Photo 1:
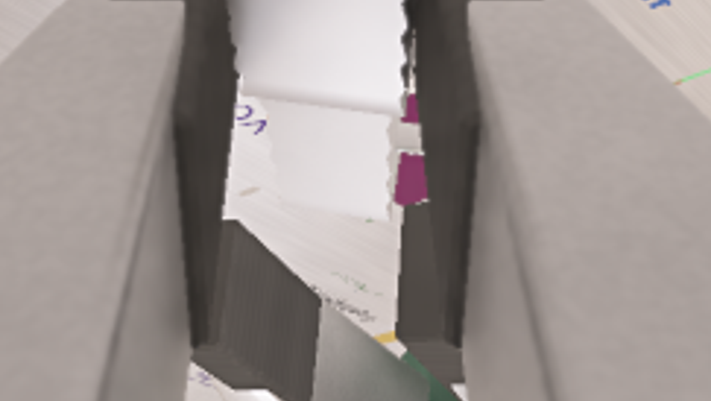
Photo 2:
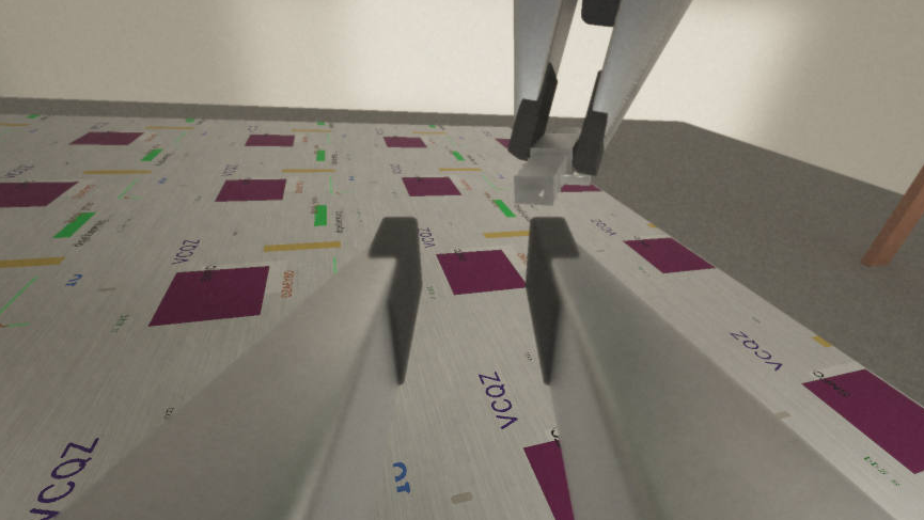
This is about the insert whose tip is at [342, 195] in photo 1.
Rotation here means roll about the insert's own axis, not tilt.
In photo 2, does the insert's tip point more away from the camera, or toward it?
toward
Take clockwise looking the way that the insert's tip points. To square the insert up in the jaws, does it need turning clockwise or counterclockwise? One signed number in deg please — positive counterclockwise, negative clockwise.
9.9
